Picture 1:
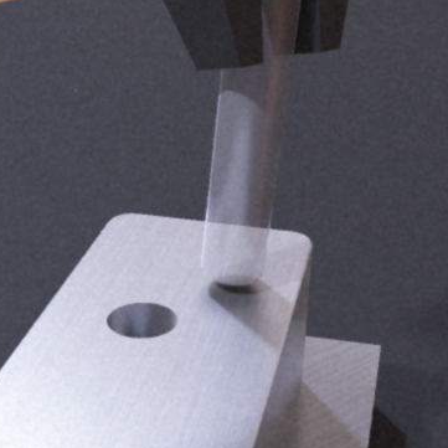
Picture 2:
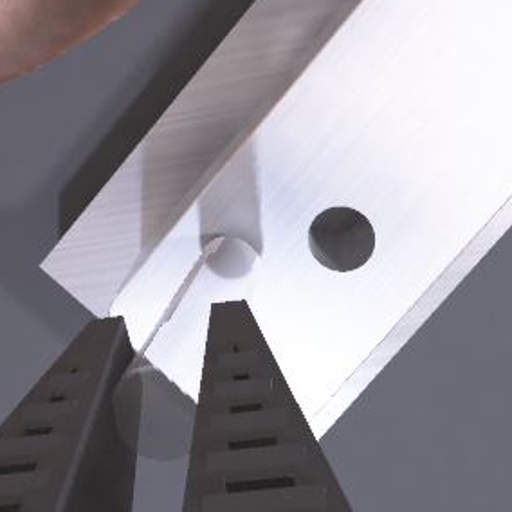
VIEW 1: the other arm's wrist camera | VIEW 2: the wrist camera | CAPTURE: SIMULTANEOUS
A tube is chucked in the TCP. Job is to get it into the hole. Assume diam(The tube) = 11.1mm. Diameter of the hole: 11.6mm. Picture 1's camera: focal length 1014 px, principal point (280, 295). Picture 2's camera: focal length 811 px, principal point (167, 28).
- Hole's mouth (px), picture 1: (142, 319)
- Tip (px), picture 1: (232, 272)
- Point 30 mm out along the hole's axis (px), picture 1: (139, 146)
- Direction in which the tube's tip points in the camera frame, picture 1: [-0.13, 0.89, 0.44]
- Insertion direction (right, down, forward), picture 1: [-0.05, 0.87, 0.49]
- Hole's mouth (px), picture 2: (341, 239)
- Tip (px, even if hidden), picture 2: (230, 265)
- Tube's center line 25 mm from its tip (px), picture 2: (203, 321)
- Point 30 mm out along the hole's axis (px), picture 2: (355, 302)
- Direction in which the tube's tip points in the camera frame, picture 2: [0.24, -0.04, 0.97]
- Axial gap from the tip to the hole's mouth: 2.2 mm
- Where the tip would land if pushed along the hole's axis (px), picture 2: (231, 261)
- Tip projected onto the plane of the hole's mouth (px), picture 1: (231, 283)
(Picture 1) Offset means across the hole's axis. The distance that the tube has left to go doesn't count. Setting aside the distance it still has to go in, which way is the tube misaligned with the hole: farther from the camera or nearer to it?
Farther
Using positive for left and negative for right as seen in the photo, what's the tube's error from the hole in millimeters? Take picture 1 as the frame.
-15.0 mm
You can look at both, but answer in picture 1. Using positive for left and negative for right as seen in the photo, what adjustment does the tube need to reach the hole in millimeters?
+15.0 mm
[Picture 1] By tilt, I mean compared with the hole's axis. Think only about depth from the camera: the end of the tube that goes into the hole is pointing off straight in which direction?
Toward the camera
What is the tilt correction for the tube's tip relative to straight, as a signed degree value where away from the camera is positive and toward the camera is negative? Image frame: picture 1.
+3°
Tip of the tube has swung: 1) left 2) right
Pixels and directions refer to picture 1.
1
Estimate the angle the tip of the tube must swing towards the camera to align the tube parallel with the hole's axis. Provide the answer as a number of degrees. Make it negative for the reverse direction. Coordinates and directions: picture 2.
0
